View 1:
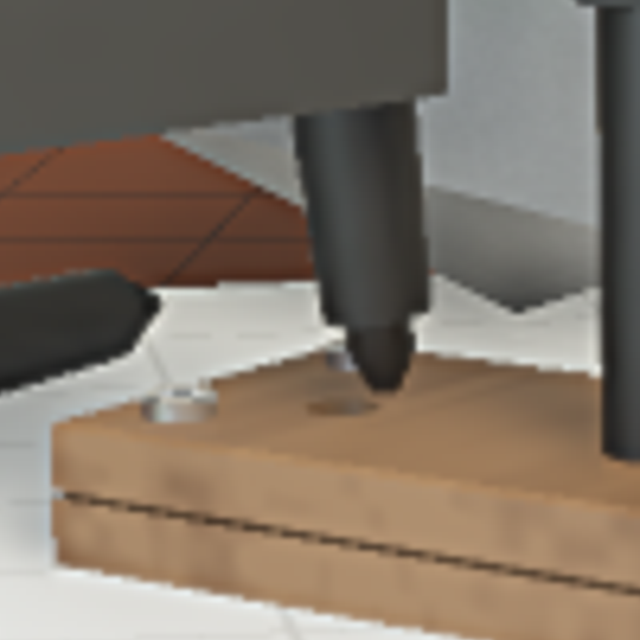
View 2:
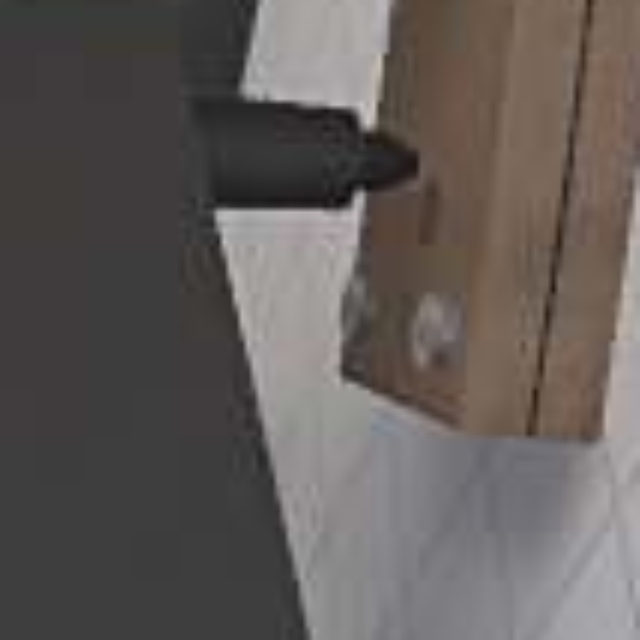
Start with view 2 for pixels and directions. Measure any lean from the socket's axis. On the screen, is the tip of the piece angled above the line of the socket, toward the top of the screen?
Yes
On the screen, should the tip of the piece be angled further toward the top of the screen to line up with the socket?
No
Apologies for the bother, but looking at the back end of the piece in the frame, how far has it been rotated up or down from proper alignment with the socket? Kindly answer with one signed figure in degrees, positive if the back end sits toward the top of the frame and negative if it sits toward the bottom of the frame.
-4.2°
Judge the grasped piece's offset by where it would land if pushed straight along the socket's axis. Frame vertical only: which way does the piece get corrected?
Toward the bottom
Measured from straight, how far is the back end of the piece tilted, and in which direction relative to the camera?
5.9°, toward the camera
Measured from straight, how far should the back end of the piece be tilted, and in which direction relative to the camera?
5.9°, away from the camera
